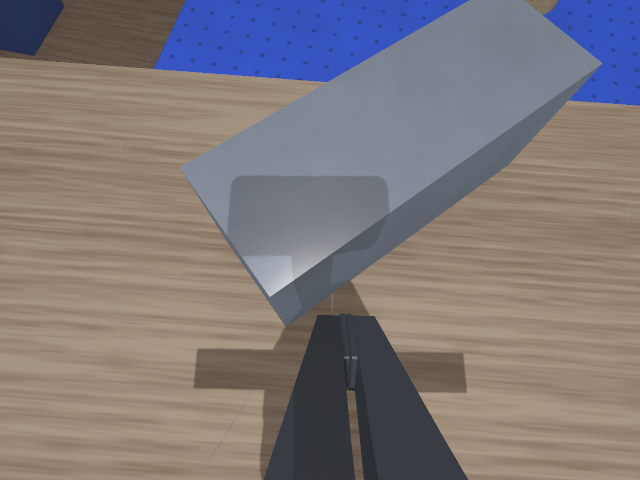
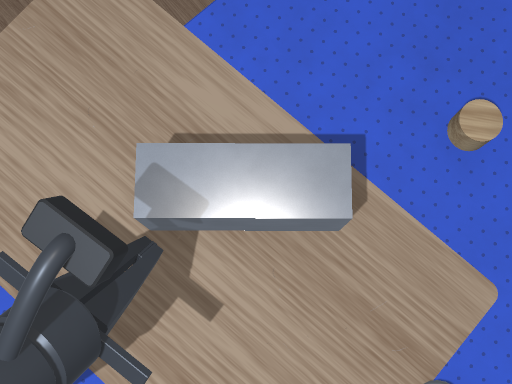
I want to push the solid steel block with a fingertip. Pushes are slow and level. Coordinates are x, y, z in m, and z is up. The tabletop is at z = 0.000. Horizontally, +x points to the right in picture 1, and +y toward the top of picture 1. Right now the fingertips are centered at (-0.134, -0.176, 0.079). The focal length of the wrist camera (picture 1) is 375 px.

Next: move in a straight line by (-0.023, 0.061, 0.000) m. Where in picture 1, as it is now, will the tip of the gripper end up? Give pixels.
(284, 173)

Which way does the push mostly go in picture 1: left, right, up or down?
up

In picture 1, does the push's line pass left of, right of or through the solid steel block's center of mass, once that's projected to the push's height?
Left of it

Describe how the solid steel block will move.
It slides, and turns clockwise by about 25° (seen from above).

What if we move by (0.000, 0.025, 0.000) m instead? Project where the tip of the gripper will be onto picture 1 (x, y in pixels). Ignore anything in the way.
(343, 259)

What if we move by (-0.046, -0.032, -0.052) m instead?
(234, 415)
